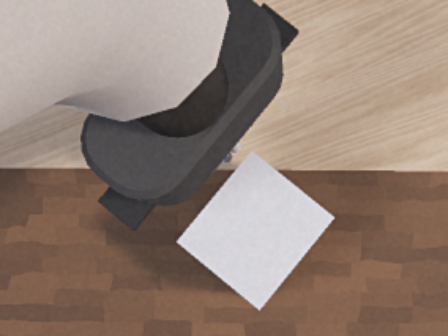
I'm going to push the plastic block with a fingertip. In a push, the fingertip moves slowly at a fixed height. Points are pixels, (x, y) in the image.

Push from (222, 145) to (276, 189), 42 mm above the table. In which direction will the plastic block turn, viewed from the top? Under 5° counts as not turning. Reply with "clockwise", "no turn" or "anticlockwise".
clockwise
